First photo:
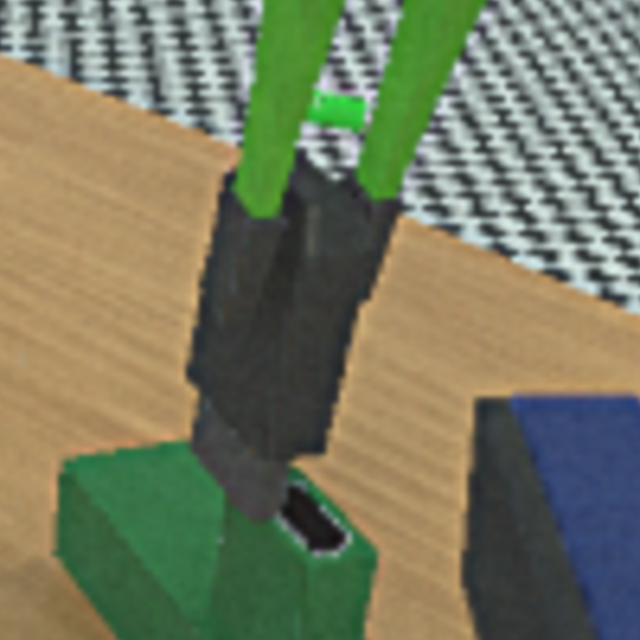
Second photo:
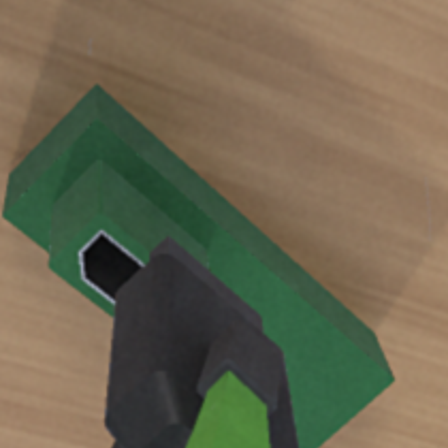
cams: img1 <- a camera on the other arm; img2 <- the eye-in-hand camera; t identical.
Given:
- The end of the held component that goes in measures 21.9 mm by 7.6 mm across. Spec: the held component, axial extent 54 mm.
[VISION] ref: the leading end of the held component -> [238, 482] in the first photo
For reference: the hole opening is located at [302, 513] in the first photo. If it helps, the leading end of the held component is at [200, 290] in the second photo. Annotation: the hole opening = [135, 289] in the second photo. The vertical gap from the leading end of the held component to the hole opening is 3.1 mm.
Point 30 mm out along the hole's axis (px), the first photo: [328, 347]
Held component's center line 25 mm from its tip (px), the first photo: [267, 345]
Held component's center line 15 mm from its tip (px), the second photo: [202, 333]
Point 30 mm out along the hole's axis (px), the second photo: [142, 380]
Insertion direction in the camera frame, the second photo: [-0.19, -0.50, 0.84]
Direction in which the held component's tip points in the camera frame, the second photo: [-0.12, -0.51, 0.85]
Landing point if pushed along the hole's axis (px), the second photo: [198, 282]
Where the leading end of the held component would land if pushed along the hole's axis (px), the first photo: [236, 499]
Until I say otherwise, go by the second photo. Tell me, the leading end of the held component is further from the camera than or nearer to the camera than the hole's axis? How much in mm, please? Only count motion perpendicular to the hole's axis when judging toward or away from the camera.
0 mm
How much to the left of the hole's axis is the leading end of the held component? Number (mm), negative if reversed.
-11
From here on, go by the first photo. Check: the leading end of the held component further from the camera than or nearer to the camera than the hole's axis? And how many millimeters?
1 mm further
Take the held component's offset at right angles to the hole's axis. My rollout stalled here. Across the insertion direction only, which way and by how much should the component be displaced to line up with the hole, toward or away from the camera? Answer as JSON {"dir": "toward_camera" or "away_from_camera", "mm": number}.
{"dir": "toward_camera", "mm": 1}
